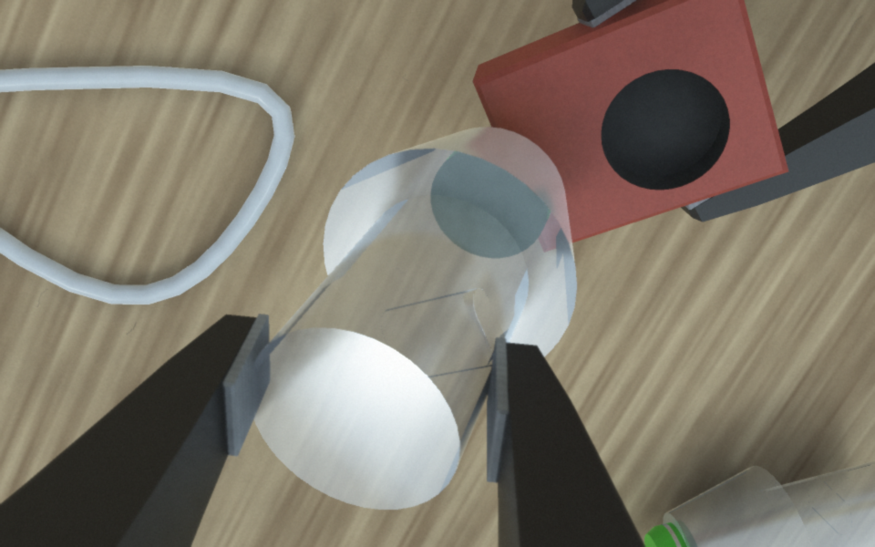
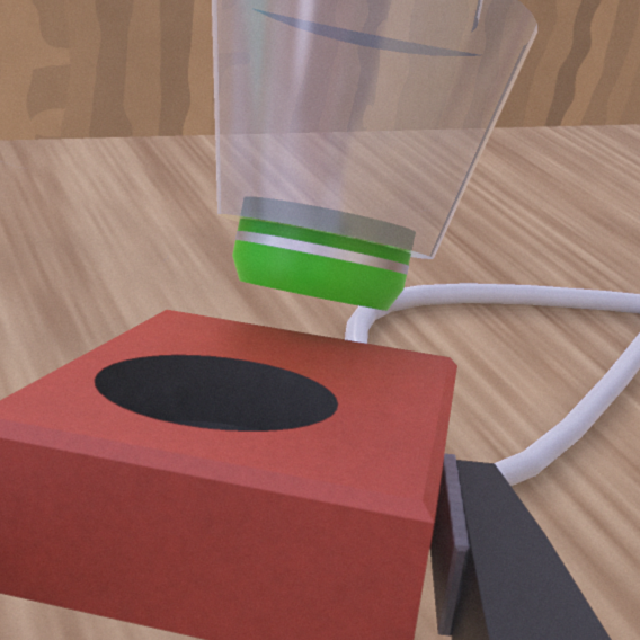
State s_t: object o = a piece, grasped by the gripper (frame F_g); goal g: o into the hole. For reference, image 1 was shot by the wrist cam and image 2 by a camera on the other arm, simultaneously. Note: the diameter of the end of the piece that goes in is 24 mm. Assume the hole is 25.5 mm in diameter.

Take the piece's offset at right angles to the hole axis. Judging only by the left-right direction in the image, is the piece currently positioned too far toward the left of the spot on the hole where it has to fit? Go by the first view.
Yes

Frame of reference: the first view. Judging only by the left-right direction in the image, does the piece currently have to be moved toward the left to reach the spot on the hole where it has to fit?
No

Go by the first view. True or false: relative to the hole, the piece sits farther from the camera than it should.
True

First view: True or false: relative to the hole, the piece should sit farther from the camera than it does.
False

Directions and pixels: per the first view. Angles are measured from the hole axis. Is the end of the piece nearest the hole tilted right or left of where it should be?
right

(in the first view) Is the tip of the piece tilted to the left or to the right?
The tip is tilted to the right.
